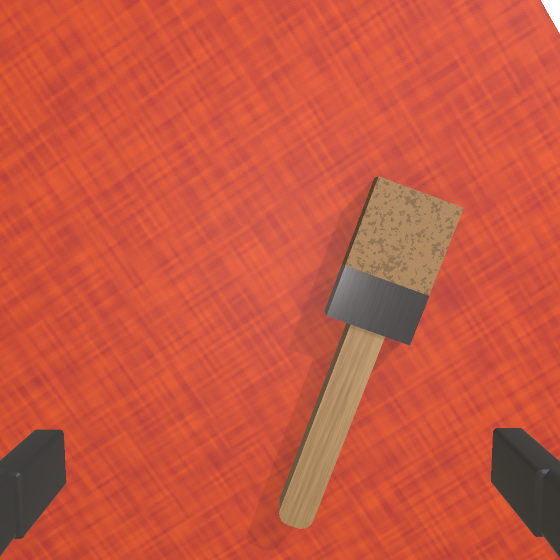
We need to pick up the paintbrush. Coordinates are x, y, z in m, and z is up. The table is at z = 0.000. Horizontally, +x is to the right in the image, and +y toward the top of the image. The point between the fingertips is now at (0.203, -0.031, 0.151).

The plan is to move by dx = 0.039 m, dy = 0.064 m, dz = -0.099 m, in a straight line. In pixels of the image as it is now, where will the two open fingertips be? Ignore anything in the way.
(251, 197) and (501, 196)

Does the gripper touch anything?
No.
